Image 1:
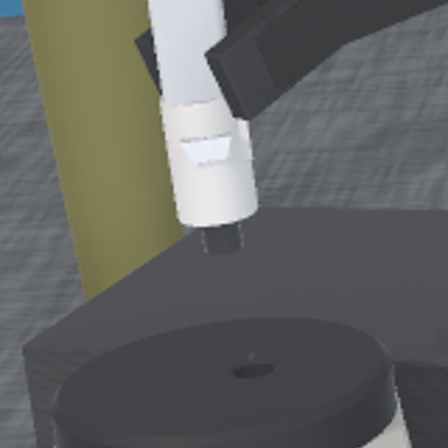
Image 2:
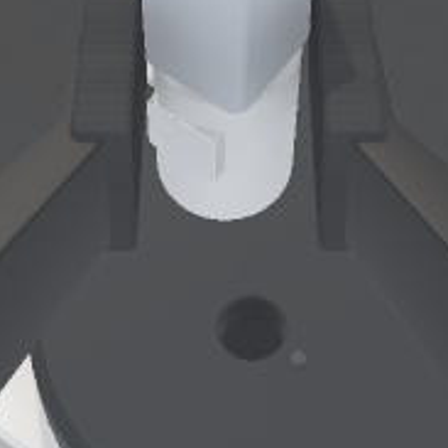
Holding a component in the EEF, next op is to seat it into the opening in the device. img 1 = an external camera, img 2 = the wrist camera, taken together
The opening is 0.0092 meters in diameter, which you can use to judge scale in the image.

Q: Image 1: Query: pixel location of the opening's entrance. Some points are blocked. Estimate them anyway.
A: [253, 369]
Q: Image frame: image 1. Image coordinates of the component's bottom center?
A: [224, 249]
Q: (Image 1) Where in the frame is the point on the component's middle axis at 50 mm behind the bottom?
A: [187, 17]
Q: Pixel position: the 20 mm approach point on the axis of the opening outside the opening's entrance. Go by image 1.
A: [241, 280]
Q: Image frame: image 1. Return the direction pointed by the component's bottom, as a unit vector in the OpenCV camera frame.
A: [0.12, 0.96, 0.25]
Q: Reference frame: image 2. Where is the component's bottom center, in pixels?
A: [224, 190]
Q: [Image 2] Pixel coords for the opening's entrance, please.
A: [252, 327]
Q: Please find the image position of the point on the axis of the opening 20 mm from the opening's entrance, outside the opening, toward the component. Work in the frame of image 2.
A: [254, 266]
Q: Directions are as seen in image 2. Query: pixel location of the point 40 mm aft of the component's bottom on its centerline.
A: [227, 10]
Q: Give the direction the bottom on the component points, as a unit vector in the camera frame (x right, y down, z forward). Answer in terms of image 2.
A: [-0.01, 0.57, 0.82]
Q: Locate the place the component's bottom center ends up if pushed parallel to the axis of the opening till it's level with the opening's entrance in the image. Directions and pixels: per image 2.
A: [223, 287]
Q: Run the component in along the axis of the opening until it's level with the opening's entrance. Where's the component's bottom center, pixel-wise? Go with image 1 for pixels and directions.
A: [242, 382]
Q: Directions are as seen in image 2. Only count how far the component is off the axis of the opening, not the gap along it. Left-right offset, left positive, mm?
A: 4.1 mm
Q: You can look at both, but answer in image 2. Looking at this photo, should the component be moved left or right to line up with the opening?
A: It should be moved right.
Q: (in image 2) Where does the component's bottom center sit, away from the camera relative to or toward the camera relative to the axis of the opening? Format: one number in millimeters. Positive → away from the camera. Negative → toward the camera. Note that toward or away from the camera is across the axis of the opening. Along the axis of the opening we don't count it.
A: 6.0
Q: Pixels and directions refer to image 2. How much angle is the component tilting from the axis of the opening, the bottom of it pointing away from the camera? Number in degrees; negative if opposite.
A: -1.1
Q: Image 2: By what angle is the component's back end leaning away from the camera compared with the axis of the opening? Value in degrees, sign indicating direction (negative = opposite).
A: 1.1
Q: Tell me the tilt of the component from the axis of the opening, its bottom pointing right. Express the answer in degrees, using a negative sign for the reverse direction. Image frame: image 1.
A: 1.1
